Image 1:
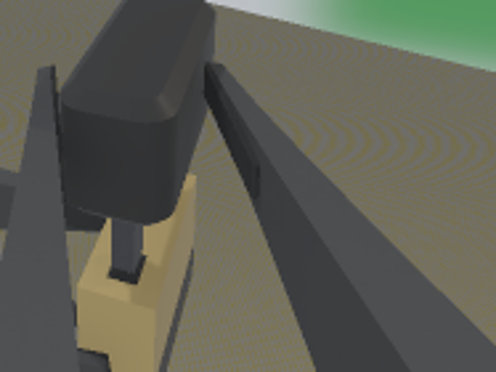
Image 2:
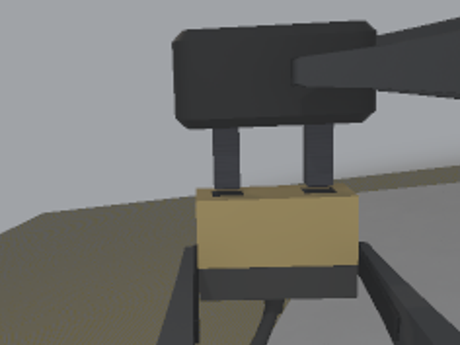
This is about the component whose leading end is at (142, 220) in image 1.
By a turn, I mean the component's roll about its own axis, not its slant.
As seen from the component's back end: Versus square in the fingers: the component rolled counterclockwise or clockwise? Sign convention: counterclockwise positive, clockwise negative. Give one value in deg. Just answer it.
-23
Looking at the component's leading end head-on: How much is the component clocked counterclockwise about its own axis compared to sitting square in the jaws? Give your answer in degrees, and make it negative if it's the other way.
23
